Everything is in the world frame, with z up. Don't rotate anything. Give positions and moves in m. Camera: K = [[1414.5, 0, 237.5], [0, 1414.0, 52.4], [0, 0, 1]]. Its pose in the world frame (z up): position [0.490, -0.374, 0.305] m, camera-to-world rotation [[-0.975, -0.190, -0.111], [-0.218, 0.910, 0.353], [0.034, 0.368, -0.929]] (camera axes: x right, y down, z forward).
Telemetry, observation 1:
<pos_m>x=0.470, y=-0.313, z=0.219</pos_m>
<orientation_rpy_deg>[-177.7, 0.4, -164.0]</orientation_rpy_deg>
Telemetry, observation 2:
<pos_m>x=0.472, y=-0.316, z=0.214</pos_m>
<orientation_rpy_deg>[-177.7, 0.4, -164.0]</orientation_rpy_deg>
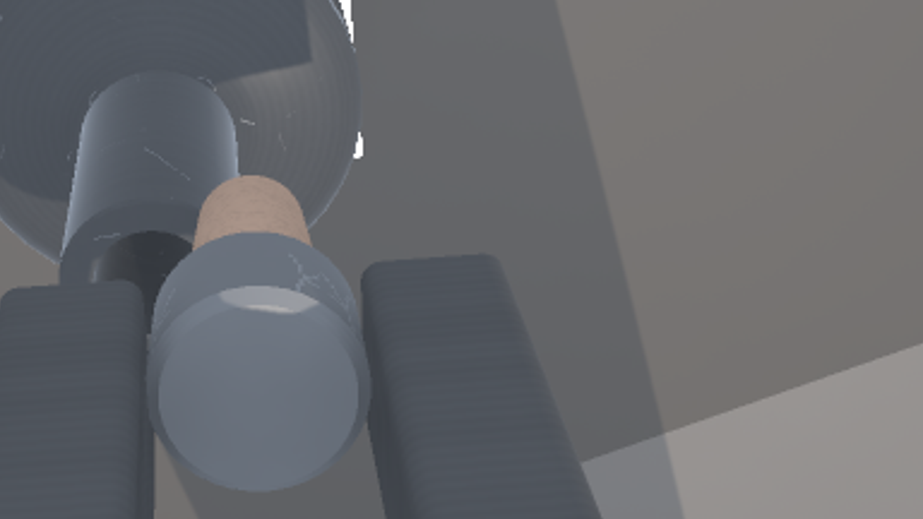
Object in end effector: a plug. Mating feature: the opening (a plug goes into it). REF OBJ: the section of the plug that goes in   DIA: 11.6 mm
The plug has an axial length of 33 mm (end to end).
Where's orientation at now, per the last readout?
[-177.7, 0.4, -164.0]

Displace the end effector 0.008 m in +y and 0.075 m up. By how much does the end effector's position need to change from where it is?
x=0.000, y=0.008, z=0.075

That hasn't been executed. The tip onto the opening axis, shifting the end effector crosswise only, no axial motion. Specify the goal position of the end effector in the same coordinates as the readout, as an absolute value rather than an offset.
x=0.479, y=-0.304, z=0.214
